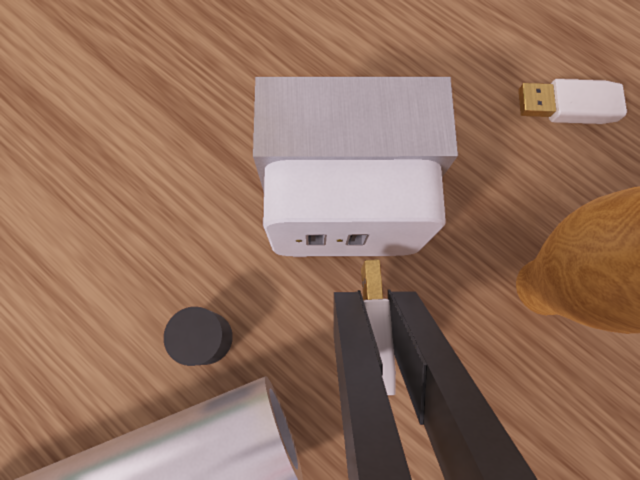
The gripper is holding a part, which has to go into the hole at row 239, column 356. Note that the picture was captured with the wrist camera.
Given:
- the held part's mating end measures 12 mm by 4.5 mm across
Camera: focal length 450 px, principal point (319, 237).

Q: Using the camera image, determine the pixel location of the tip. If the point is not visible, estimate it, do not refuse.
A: (369, 264)
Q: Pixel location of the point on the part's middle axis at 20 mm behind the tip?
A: (375, 330)
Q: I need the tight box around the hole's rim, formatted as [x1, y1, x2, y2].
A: [347, 234, 367, 244]
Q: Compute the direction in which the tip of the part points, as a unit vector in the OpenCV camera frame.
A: [-0.05, -0.96, 0.28]
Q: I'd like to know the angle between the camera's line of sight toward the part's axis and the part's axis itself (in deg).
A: 78°
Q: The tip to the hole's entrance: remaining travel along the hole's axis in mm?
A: 6.9 mm
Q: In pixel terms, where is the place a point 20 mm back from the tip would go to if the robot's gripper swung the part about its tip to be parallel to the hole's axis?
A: (372, 330)
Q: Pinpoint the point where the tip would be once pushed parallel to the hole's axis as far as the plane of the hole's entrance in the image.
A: (369, 242)
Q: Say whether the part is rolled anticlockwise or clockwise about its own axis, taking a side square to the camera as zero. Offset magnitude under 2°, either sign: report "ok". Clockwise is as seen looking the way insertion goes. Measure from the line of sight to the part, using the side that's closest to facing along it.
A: Clockwise
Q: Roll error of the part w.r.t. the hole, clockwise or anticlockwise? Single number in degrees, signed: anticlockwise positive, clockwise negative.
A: 0
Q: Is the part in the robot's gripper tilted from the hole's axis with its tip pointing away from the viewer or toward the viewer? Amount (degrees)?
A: Away, 1°
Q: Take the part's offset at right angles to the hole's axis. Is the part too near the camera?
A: No
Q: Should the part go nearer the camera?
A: Yes
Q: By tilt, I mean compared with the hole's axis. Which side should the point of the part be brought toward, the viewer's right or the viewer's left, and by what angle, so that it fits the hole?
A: The viewer's right, 2°
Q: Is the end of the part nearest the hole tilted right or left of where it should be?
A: left
